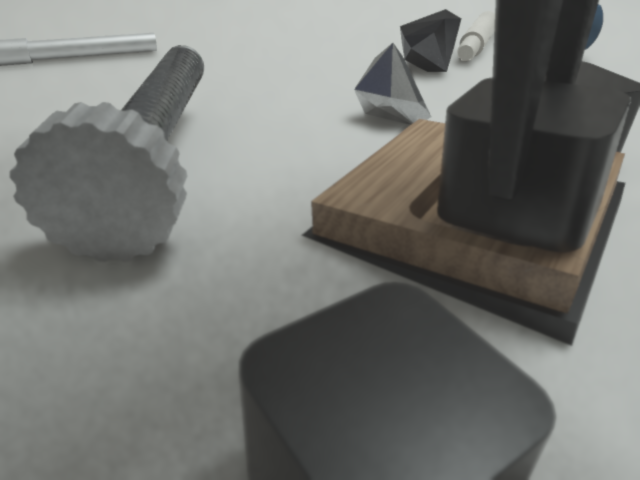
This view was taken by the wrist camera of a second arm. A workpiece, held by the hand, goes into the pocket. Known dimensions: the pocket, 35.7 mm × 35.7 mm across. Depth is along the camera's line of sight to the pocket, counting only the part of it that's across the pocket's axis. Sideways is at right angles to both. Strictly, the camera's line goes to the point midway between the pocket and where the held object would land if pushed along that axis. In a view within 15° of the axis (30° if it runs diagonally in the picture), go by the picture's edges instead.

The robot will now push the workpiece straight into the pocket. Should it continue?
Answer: Not yet. Move the workpiece 7 mm to the left and 2 mm further from the camera. Then slide it straight in.

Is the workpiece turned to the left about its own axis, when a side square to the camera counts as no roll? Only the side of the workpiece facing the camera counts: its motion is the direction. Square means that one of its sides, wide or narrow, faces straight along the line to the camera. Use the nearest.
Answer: Yes
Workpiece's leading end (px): [519, 205]
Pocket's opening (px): [490, 200]
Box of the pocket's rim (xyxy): [399, 162, 576, 252]
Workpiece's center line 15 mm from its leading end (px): [529, 151]
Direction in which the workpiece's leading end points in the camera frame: [0.04, 0.84, 0.54]
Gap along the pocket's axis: 1 mm
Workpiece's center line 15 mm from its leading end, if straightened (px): [529, 151]
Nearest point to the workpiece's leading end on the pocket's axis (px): [491, 197]
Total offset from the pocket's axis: 8 mm
